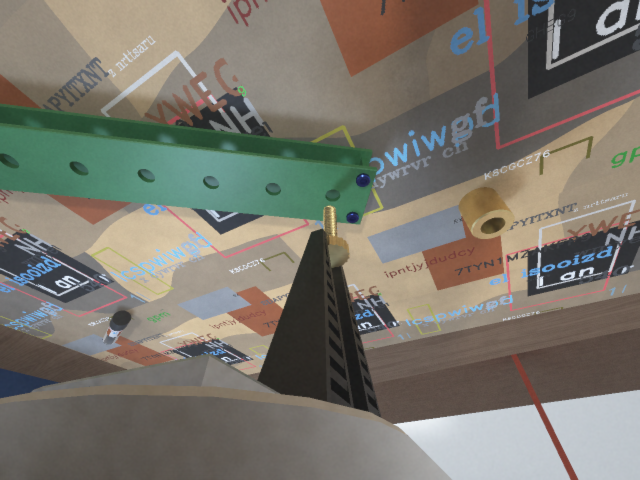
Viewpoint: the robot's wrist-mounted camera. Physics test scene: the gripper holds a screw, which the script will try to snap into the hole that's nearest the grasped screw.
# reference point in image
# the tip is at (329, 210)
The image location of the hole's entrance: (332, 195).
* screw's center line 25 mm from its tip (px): (331, 249)
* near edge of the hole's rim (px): (332, 189)
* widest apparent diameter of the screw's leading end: 12 px
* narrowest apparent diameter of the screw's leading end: 10 px
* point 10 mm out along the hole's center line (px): (333, 208)
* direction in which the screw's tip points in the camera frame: [0.00, -0.71, 0.70]
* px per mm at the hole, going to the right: 2.0
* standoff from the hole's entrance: 10 mm
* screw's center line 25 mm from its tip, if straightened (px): (331, 249)
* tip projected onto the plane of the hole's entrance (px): (329, 197)
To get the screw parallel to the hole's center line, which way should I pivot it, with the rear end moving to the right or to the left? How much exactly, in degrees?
0.0°
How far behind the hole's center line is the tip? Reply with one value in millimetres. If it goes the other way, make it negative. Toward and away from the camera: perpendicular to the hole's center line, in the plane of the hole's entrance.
1
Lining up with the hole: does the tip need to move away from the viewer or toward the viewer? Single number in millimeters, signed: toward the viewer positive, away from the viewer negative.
1
